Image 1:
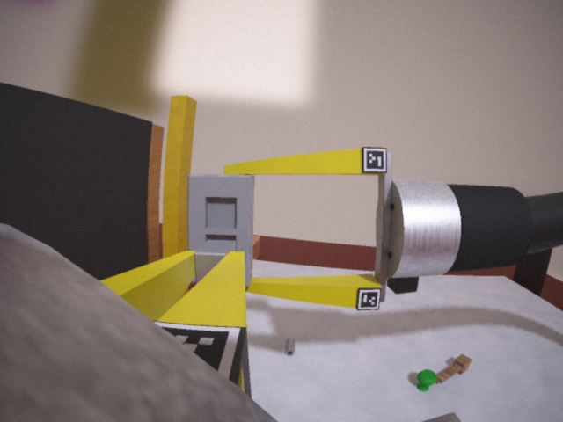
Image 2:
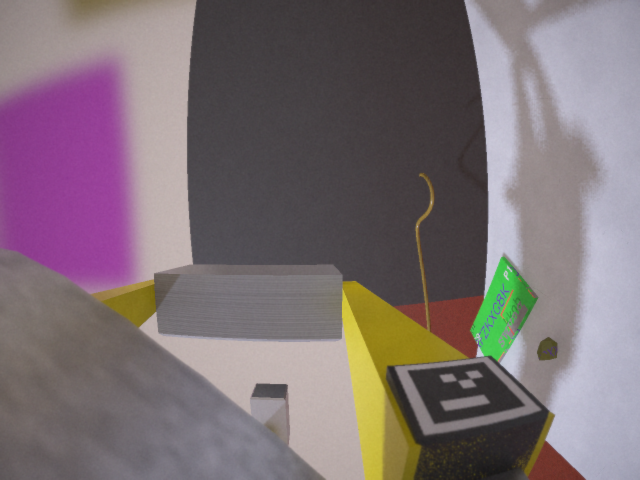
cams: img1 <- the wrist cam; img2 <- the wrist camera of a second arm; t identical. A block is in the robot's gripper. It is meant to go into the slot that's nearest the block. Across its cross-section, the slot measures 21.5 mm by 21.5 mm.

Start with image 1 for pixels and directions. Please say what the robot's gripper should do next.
Shift the block 6.9 mm left and 5.3 mm down in the image. Then push it straight in.
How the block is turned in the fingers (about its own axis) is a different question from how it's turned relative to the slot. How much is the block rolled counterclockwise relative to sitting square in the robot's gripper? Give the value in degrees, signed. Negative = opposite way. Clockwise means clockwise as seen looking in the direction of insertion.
-1
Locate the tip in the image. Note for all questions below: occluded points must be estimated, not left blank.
(222, 253)
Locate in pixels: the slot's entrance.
(220, 250)
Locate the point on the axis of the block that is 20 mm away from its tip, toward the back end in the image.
(215, 263)
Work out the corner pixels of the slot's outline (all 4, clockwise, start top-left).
(205, 233), (236, 235), (236, 265), (205, 264)
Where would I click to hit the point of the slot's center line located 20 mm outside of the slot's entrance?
(214, 257)
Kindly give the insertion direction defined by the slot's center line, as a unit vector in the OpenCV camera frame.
[-0.02, -0.10, 0.99]
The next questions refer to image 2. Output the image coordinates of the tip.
(269, 390)
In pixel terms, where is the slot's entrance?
(280, 328)
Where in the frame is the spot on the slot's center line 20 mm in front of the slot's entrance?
(281, 367)
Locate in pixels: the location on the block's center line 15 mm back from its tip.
(271, 416)
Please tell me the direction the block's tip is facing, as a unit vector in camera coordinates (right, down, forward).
[0.00, -1.00, -0.01]
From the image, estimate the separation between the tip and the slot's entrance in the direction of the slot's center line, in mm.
29.0
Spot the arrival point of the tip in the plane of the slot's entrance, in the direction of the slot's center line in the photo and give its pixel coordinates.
(266, 332)
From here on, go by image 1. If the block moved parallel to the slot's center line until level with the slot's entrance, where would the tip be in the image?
(230, 242)
